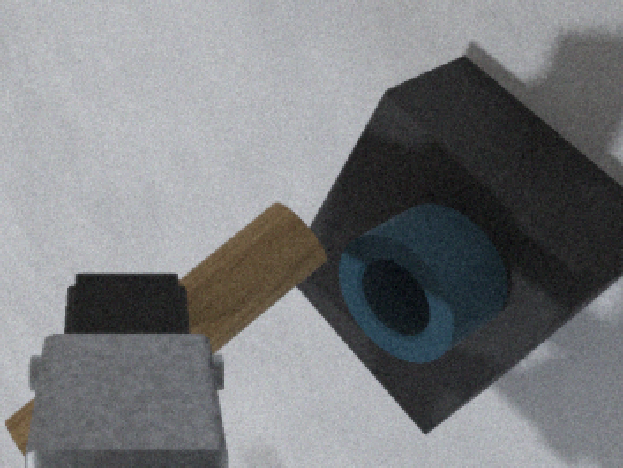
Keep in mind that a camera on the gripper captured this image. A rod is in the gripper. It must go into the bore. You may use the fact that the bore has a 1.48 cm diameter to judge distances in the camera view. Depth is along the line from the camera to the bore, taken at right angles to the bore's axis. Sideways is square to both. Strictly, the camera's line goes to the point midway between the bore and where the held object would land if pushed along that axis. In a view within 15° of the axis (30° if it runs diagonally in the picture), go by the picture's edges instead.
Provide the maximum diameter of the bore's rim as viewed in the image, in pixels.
87 px

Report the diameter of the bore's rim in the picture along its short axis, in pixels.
54 px

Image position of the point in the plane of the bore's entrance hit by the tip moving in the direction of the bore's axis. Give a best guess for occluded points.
(316, 223)

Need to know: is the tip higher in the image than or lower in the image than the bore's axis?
Higher

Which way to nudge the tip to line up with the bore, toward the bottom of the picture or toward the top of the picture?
Down

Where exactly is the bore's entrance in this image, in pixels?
(392, 299)

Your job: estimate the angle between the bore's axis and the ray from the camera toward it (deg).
50.4°

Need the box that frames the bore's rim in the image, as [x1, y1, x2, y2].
[359, 260, 427, 337]

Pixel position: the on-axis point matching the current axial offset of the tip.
(374, 310)

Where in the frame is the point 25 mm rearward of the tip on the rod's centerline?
(195, 317)

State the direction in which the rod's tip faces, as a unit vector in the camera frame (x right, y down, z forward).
[0.78, -0.62, 0.12]

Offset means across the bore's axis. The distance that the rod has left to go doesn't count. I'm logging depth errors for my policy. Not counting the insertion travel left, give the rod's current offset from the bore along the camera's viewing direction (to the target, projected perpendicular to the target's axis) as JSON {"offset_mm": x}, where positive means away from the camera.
{"offset_mm": 6.9}

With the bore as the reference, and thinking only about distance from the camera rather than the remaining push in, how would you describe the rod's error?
Further from the camera than the target

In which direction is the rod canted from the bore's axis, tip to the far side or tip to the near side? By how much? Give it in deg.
Near side, 21.4°

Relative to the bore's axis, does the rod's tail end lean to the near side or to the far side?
Far side

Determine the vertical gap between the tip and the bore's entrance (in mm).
4.5 mm

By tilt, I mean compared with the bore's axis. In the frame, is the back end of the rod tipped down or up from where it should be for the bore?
down

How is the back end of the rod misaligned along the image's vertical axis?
Tilted down

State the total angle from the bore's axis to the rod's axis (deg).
23.4°
